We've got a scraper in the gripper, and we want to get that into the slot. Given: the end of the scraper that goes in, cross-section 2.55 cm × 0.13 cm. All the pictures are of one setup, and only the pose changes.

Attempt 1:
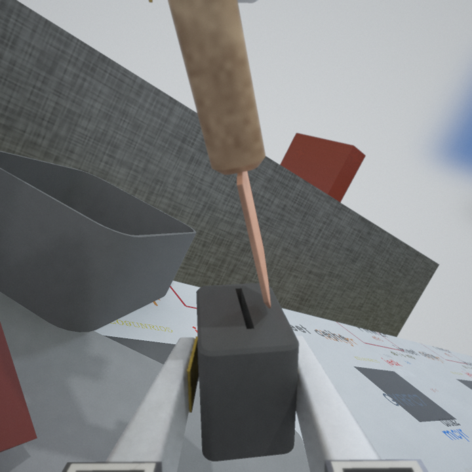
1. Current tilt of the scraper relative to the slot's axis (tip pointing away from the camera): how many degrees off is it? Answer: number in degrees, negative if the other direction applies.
15

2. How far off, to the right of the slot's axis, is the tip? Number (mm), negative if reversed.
7.4

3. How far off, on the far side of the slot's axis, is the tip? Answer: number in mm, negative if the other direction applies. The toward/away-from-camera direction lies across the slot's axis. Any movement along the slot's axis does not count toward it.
1.5

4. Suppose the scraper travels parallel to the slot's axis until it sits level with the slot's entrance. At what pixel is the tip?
(268, 304)

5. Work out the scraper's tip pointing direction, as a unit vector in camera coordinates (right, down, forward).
[0.21, 0.85, 0.49]

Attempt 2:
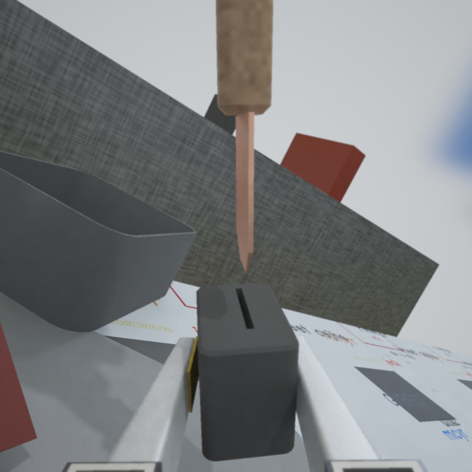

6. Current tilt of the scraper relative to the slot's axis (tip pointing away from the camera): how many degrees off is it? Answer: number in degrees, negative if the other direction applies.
0

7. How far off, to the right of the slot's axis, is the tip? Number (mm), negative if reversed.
0.0

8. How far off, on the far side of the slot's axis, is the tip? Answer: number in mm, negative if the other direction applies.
0.0

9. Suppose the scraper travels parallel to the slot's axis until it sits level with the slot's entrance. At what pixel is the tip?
(243, 306)

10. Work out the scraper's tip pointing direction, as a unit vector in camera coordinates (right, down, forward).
[0.01, 0.96, 0.28]

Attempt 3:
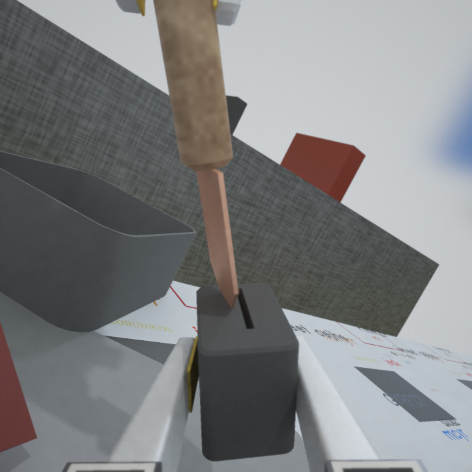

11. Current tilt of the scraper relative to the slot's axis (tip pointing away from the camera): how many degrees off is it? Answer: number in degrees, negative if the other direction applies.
4

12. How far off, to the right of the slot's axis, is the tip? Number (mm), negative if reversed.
-5.4

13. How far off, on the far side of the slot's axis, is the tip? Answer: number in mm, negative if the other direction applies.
4.7

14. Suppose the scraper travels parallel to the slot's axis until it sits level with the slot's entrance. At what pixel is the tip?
(226, 299)

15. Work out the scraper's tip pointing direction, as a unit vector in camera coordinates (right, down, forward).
[0.12, 0.93, 0.35]

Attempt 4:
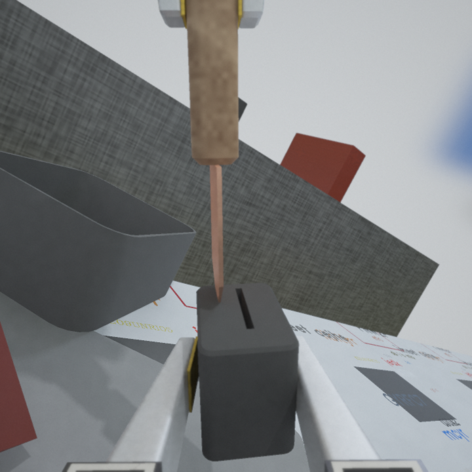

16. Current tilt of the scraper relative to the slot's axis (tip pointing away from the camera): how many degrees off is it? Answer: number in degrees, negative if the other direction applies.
0

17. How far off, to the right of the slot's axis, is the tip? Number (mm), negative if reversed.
-8.1

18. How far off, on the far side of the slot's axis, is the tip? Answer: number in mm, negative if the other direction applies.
8.5

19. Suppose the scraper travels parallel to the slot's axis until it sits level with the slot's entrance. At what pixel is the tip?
(217, 294)

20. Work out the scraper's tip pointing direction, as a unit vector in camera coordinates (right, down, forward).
[0.01, 0.96, 0.27]

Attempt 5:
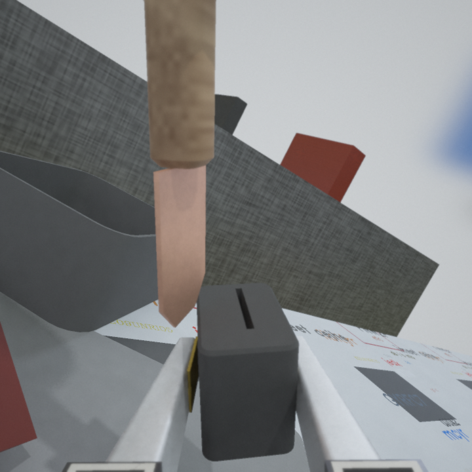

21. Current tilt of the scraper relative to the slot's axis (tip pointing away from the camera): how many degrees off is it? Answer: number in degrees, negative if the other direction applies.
2

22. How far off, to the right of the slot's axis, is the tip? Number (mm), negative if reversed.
-17.1

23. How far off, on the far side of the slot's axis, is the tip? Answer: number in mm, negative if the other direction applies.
-7.3

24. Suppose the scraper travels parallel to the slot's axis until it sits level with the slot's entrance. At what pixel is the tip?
(185, 320)

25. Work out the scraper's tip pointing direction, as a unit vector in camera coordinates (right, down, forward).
[-0.03, 0.95, 0.31]

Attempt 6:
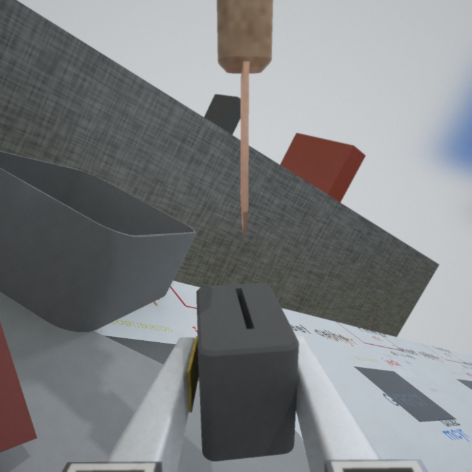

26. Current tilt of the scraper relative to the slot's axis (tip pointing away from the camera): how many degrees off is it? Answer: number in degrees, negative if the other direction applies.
0

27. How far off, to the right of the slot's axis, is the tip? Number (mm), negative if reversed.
0.0

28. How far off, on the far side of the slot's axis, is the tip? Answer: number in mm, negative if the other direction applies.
0.3

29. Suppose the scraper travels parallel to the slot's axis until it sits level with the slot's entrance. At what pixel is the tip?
(243, 305)

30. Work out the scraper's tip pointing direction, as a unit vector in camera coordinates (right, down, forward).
[0.00, 0.96, 0.28]

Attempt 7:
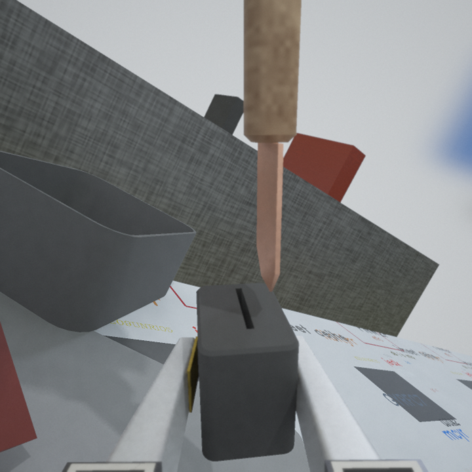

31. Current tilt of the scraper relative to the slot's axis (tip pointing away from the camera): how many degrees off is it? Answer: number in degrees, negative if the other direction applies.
0

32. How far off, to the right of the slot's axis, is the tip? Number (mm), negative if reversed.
6.8

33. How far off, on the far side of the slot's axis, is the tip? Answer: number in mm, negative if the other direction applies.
3.2

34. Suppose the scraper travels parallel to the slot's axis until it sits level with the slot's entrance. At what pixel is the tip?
(266, 302)

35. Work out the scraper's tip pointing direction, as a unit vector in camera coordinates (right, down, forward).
[0.01, 0.96, 0.28]

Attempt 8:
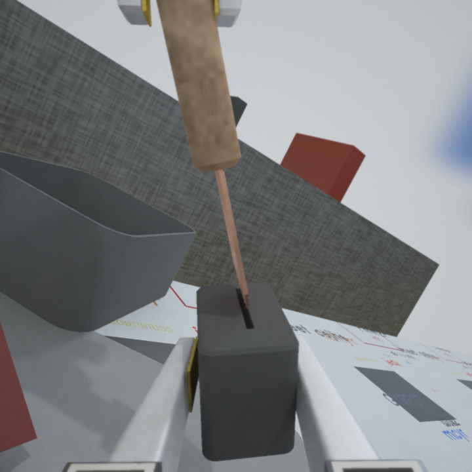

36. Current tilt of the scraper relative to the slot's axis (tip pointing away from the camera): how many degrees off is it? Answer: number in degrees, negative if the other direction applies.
2

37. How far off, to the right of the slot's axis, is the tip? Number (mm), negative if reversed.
0.3

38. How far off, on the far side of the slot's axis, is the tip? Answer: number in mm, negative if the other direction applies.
4.3

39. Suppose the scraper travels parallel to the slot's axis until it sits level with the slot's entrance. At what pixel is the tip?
(244, 300)

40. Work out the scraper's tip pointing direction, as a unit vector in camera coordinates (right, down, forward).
[0.19, 0.94, 0.30]
